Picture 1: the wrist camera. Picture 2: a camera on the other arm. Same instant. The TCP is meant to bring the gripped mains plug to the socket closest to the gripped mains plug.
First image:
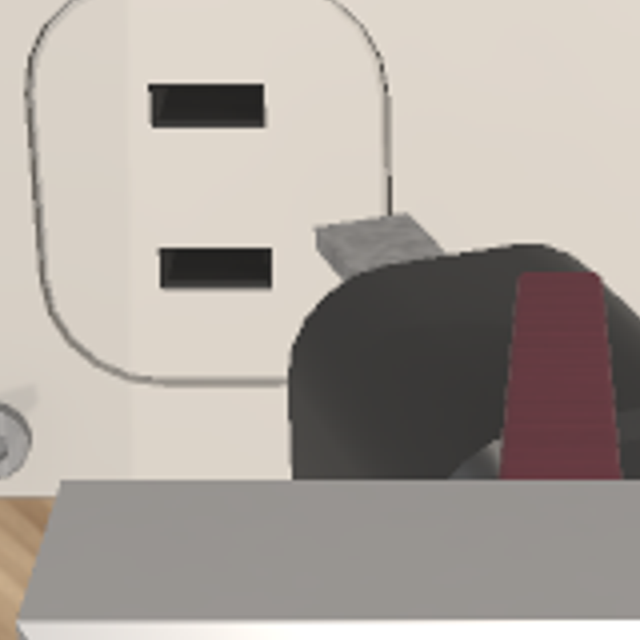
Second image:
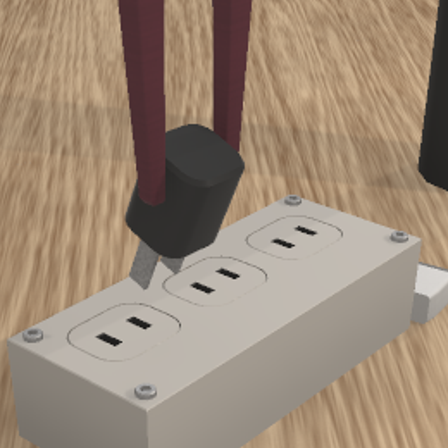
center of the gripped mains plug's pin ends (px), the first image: [363, 318]
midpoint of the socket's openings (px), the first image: [211, 188]
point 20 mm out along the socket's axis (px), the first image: [178, 309]
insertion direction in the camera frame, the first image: [0.00, -0.40, 0.92]
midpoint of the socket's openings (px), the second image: [124, 331]
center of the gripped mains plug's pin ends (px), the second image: [153, 275]
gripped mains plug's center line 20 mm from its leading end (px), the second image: [174, 218]
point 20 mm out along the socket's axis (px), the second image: [120, 269]
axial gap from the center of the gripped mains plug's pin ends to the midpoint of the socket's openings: 22.2 mm
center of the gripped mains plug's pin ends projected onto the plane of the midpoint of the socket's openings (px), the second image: [155, 344]
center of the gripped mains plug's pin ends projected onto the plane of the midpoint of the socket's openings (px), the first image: [382, 182]

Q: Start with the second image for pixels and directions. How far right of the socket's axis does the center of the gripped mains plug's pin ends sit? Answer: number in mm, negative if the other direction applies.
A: 9.1

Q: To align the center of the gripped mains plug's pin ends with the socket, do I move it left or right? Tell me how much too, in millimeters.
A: 9.1 mm left

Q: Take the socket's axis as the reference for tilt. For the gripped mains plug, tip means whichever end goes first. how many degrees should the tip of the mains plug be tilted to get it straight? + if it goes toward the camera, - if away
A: +15°

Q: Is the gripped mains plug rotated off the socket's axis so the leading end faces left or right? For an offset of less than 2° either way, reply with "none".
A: left

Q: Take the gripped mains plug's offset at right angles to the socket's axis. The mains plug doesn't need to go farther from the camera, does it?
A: Yes, it does.

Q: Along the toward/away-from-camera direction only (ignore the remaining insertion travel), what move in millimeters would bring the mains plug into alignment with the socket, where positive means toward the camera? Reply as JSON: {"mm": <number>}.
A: {"mm": -8.3}

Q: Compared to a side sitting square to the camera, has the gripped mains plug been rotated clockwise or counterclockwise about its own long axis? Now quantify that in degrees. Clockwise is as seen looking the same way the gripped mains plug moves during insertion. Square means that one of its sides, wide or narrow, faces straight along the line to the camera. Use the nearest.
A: 31° clockwise

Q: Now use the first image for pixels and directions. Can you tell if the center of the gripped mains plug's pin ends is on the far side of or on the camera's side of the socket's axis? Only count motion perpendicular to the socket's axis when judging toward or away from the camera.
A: camera's side

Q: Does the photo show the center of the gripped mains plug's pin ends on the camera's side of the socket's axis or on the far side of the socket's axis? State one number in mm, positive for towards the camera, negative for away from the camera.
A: 3.1
